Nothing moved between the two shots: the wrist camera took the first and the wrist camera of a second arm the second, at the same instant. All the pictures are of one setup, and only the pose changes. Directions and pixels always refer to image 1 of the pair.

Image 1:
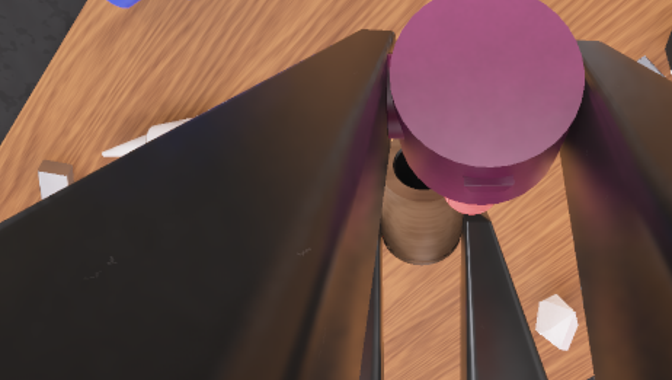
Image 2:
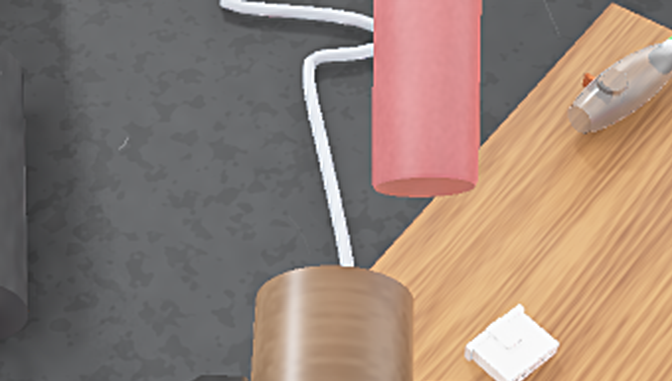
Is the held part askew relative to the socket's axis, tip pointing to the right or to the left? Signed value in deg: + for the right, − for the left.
1
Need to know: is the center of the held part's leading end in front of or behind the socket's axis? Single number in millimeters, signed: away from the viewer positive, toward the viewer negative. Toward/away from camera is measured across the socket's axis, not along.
-9.9

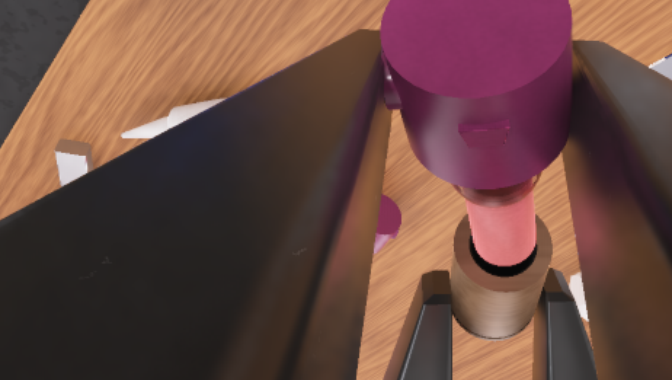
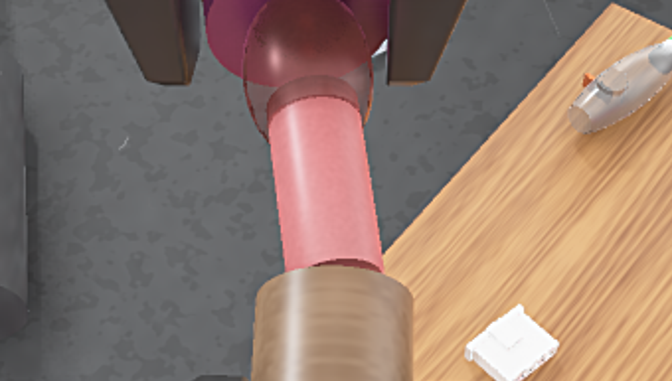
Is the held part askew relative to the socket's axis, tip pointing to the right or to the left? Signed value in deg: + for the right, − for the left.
9

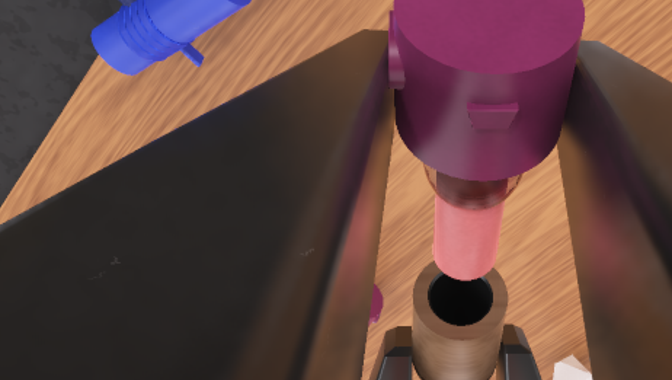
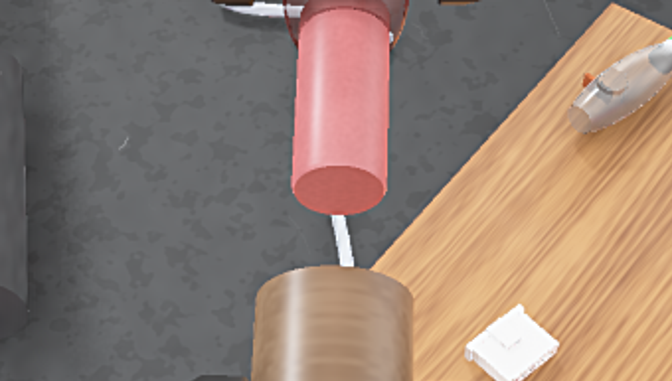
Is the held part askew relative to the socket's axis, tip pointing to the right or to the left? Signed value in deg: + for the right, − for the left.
0
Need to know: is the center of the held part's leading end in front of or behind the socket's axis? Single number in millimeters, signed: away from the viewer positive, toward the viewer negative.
0.0

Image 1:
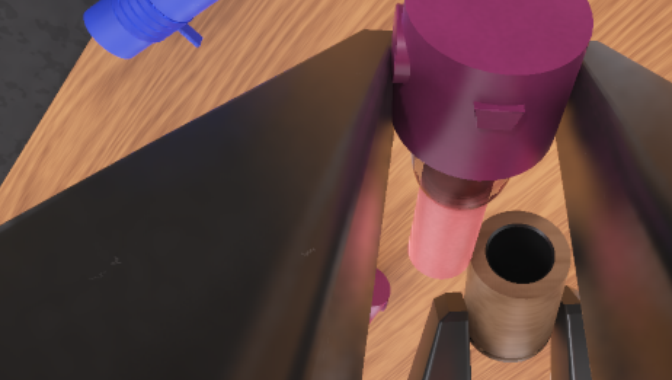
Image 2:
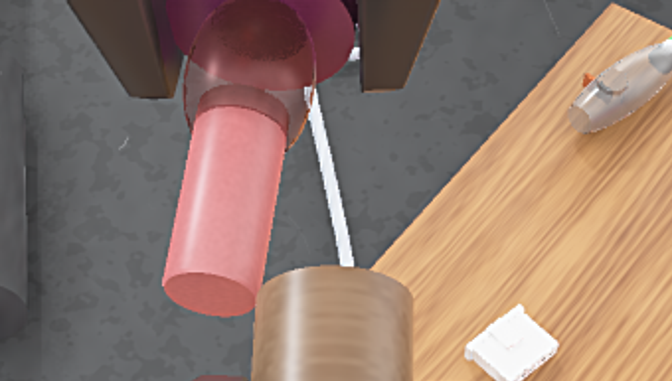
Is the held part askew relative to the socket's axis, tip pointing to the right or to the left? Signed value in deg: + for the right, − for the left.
-6
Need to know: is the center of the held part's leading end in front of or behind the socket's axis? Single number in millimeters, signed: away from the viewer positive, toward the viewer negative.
-2.4

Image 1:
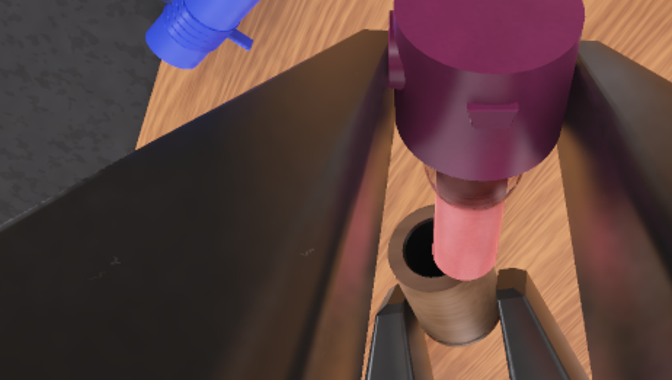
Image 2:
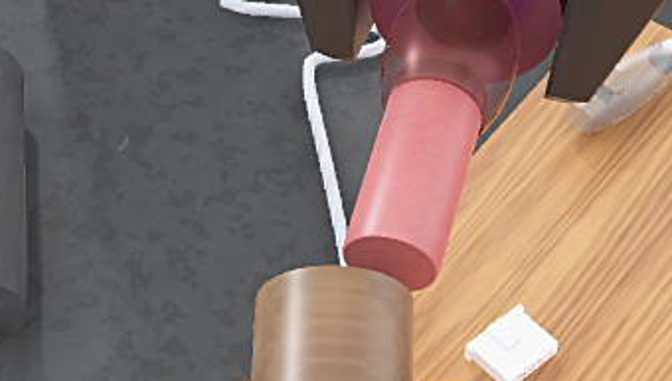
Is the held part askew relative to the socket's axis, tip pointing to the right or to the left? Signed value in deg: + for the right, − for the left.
-14
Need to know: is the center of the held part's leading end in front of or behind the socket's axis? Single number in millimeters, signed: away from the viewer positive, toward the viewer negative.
-5.1
